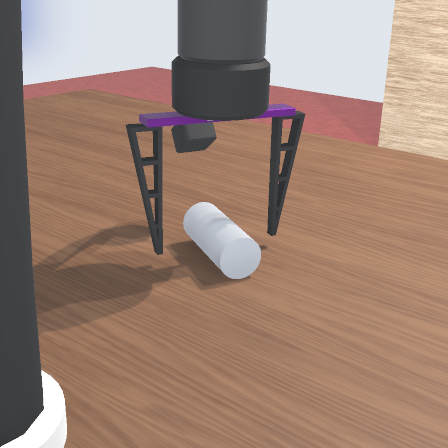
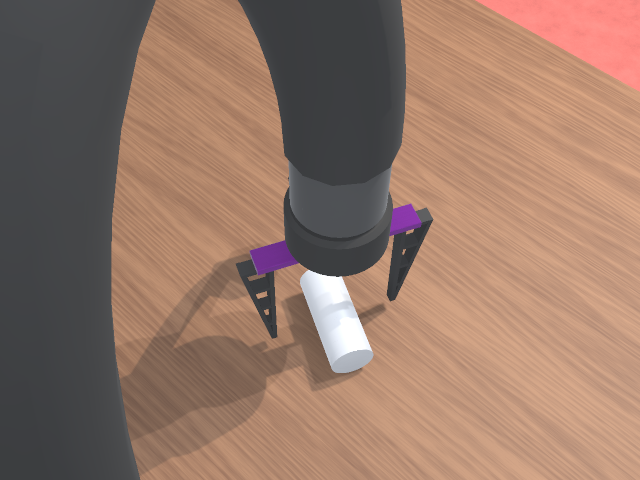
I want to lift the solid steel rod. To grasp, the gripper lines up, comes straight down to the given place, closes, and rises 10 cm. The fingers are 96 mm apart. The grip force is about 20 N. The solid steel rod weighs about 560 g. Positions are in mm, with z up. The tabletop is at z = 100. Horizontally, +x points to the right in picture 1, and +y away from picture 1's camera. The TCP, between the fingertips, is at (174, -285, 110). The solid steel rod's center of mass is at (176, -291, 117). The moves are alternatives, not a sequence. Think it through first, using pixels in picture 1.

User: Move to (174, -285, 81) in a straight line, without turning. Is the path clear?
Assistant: Path of the gripper's tip: (217, 243) to (216, 275)
Height above the table: 10 mm to -19 mm
After 12 mm, a finger hits the table at (270, 244).
Answer: No.

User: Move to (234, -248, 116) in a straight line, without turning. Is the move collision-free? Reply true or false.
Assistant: Path of the gripper's tip: (217, 243) to (287, 221)
Height above the table: 10 mm to 16 mm
After 33 mm, a finger hits the solid steel rod at (198, 238).
Answer: false

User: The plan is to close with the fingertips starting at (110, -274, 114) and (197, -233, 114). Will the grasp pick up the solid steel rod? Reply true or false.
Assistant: Open fingertips: (139, 231) and (243, 215)
Their height above the table: 14 mm
Way in: clear.
The fingers overlap it by 19 mm from their tips.
They meet a corner or a slope.
That's too steep for friction to hold.
Answer: false

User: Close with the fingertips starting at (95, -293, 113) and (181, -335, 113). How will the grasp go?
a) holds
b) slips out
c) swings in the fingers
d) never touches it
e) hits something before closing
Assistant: Open fingertips: (117, 241) and (226, 266)
Their height above the table: 13 mm
Way in: a finger hits the solid steel rod at (229, 243).
Answer: e
